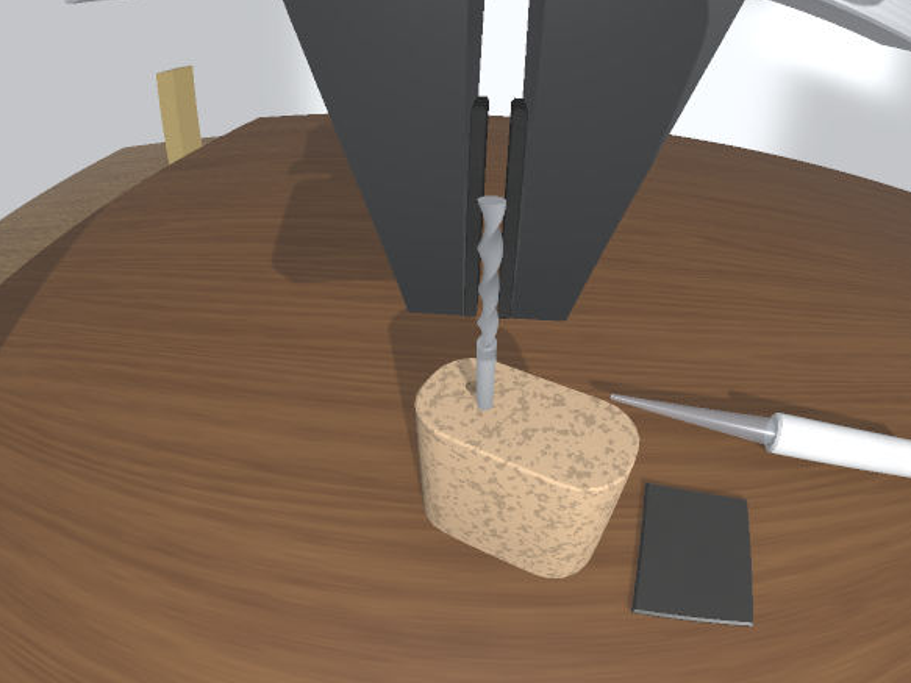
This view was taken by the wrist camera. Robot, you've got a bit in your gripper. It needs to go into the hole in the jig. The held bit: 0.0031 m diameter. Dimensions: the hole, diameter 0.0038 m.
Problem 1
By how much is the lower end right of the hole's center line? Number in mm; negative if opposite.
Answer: +2.2

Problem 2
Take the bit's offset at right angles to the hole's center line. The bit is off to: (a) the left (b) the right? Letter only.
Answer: b

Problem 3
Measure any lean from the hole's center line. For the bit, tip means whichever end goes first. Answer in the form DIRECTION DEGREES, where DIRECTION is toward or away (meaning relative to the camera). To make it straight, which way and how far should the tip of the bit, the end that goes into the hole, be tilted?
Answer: toward 20

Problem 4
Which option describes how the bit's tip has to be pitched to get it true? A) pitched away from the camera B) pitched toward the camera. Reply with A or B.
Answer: B

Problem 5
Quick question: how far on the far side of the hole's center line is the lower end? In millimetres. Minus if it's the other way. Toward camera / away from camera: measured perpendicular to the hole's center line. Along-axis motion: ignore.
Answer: -6.5

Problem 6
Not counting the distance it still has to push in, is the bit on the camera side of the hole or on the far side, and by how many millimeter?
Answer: On the camera side, 6.5 mm.

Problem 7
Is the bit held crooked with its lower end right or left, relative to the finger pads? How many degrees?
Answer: 1° right

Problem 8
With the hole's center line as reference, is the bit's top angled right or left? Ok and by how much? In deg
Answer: 1° left
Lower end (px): (484, 403)
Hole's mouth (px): (474, 386)
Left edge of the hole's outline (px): (465, 386)
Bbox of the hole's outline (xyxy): [465, 380, 483, 392]
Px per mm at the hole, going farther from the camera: 3.3
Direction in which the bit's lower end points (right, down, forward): [-0.03, 0.58, 0.82]
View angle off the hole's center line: 47°
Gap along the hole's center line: 1.7 mm
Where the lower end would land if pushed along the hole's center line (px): (484, 409)
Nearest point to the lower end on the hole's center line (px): (474, 380)
